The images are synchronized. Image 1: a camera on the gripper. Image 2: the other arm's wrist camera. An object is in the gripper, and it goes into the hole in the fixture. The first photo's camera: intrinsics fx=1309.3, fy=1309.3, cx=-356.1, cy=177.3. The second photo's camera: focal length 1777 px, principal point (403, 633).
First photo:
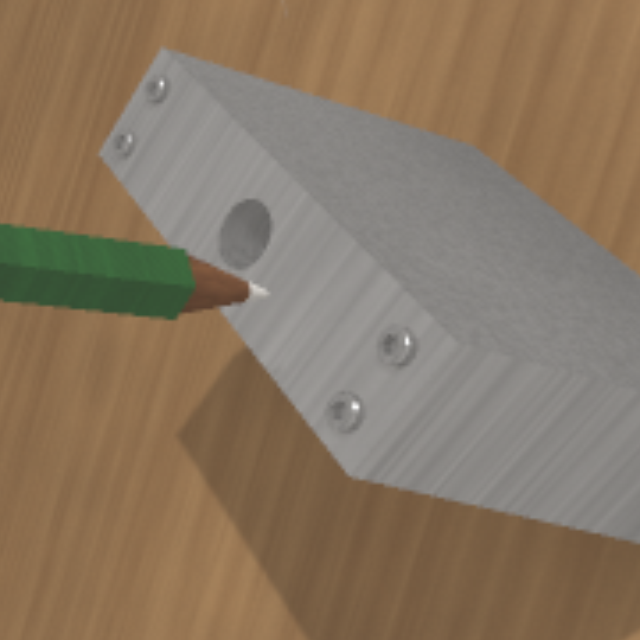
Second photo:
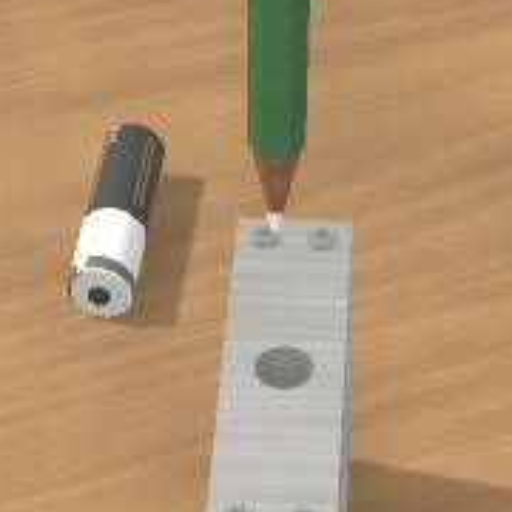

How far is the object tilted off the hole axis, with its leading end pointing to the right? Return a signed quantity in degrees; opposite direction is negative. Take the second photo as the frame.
-2
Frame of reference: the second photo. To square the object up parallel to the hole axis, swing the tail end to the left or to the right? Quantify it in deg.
Left, 2°
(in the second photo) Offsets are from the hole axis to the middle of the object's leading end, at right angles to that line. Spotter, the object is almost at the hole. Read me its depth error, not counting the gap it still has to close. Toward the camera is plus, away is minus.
-22 mm
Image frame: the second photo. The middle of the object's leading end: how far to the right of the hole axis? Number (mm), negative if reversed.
-1
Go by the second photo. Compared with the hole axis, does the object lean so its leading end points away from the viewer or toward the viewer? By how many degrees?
Toward, 10°
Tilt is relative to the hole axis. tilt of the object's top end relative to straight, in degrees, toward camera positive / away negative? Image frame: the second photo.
-10°
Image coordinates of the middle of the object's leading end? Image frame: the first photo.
(264, 294)
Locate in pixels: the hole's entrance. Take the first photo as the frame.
(244, 234)
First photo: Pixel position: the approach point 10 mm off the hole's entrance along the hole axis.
(184, 217)
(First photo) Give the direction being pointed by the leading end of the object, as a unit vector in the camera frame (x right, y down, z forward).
[0.92, 0.13, 0.38]
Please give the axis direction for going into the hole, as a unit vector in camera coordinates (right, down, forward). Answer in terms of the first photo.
[0.94, 0.24, 0.25]
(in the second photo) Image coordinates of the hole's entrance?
(284, 367)
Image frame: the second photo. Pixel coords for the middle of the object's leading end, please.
(275, 230)
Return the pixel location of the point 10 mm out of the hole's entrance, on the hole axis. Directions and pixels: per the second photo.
(282, 324)
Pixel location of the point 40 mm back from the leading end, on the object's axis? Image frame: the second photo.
(278, 4)
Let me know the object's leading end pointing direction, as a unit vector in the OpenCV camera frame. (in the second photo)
[-0.06, 0.72, 0.69]
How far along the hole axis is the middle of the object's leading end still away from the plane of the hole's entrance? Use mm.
11 mm
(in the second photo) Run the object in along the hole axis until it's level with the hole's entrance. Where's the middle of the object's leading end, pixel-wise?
(277, 279)
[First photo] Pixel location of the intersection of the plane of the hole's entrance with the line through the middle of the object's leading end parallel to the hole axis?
(338, 314)
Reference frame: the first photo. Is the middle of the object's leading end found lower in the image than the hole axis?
Yes
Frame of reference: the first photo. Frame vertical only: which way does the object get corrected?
Toward the top
